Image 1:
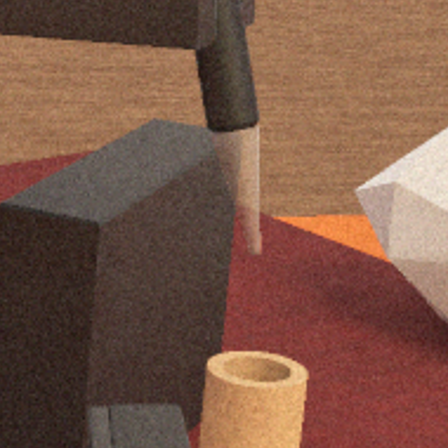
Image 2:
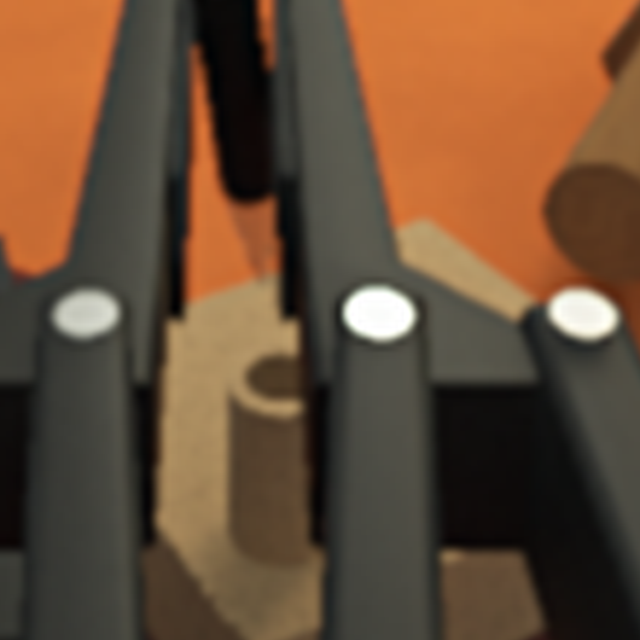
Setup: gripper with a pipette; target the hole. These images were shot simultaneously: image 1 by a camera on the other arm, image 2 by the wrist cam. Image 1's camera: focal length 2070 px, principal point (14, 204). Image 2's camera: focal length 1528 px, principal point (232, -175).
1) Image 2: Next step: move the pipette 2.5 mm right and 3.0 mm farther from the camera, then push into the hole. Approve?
Not yet. Tilt the pipette's top 5° right and 18° farther from the camera, pivoting on its lower end. Then make that move, and guide it straight in.
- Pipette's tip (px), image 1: (255, 253)
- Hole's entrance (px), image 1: (257, 369)
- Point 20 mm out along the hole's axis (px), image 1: (270, 239)
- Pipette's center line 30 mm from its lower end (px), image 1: (221, 50)
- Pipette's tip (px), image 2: (263, 282)
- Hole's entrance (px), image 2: (282, 377)
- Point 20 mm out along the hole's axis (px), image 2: (283, 246)
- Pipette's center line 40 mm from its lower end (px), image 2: (232, 55)
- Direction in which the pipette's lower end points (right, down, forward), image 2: [0.10, 0.81, 0.58]
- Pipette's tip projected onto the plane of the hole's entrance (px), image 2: (262, 392)
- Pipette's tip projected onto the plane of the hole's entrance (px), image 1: (244, 359)
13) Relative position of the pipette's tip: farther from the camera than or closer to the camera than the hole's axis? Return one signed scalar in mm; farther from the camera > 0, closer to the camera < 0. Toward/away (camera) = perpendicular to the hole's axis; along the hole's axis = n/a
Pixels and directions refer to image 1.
3.4
